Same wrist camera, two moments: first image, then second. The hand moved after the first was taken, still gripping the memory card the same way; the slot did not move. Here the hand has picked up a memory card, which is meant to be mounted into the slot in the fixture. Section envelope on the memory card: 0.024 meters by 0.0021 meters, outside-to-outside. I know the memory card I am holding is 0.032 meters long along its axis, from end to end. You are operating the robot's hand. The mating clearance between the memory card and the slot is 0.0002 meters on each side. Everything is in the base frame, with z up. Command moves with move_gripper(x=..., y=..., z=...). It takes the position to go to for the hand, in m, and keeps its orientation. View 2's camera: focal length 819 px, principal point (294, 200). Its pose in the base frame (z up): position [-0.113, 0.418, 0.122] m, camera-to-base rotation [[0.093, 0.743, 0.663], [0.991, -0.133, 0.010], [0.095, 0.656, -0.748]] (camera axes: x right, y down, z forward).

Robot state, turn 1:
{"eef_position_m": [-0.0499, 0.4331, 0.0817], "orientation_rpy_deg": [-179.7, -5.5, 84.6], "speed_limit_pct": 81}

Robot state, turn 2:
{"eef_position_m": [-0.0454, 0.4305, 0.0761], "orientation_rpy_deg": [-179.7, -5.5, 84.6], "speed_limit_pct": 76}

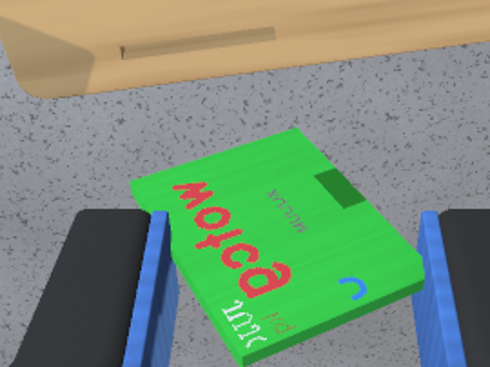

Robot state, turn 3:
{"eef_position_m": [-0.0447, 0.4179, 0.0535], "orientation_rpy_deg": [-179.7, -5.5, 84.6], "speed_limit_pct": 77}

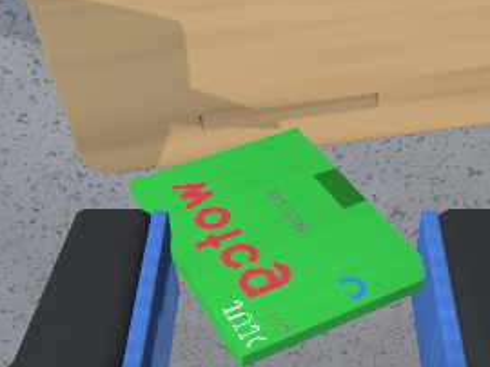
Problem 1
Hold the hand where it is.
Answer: move_gripper(x=-0.0447, y=0.4179, z=0.0535)
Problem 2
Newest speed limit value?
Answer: 77%
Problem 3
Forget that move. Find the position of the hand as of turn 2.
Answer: [-0.0454, 0.4305, 0.0761]
